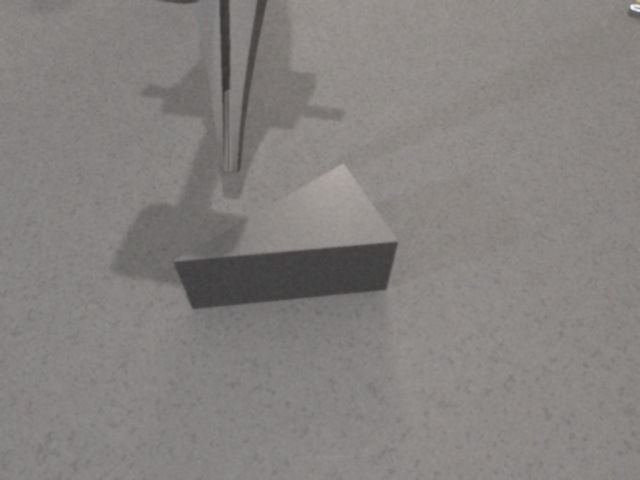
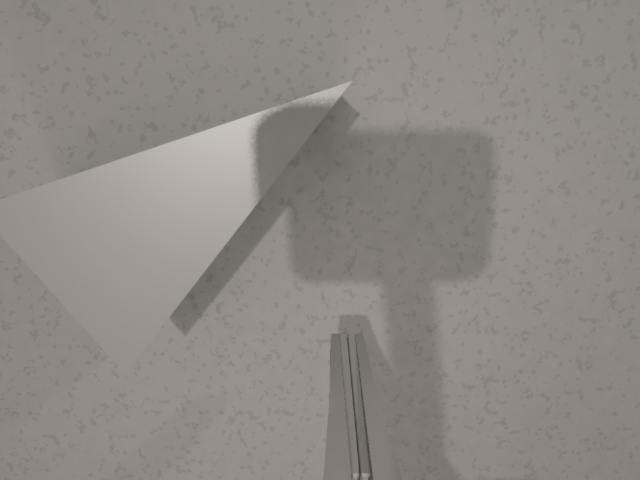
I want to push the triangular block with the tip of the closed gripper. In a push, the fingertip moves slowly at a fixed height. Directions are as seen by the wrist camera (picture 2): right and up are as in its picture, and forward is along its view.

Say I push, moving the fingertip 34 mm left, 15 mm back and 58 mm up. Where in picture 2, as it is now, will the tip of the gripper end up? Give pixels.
(191, 85)

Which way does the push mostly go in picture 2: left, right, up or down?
up

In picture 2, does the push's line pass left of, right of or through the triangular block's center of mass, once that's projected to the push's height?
Right of it

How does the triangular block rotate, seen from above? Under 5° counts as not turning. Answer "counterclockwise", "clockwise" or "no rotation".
counterclockwise
